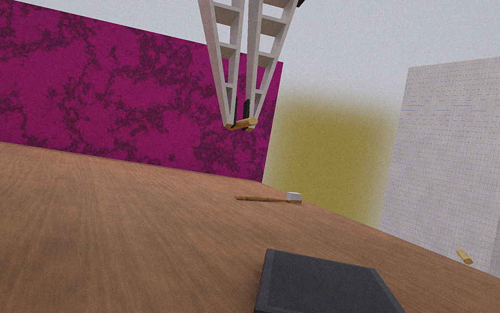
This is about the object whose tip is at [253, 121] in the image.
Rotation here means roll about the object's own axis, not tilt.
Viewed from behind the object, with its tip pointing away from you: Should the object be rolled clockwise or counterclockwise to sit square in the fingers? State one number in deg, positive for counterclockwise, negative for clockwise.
12
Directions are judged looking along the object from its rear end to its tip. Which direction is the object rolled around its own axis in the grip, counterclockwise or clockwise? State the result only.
Clockwise
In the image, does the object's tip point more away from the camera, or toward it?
Toward
